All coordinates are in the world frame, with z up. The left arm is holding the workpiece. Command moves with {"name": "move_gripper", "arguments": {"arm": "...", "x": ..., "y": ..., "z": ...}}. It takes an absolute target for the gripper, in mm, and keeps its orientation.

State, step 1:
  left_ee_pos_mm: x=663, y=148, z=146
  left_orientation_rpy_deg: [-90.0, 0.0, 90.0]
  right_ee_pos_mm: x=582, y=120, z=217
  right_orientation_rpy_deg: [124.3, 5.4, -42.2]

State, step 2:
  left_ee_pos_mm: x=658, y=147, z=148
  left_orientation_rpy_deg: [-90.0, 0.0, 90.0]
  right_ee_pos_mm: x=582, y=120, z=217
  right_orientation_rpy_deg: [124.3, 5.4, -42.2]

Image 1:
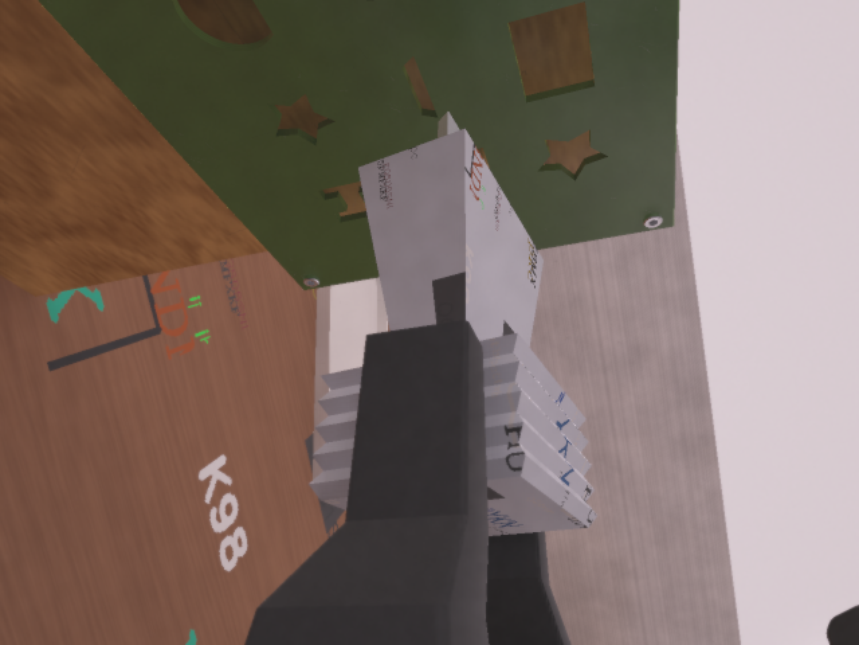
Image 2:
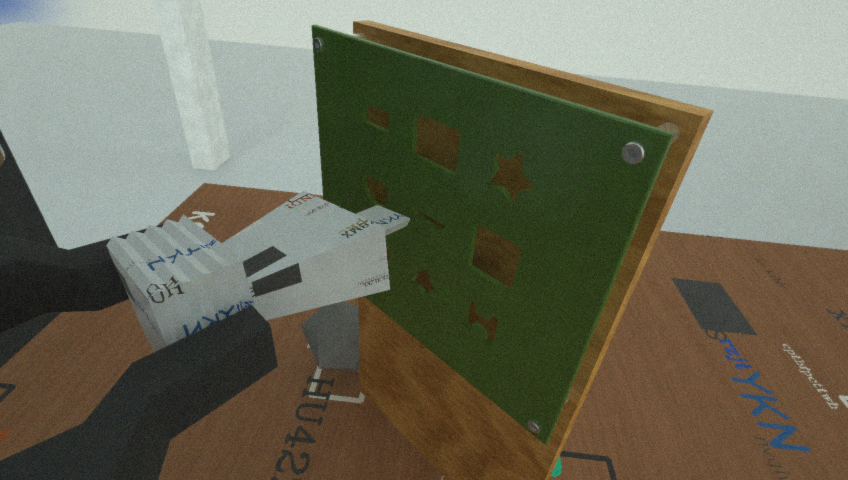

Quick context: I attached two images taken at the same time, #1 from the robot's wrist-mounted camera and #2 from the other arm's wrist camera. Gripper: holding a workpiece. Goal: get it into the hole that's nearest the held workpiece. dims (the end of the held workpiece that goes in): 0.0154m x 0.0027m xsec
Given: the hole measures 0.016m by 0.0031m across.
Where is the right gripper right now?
x=582, y=120, z=217
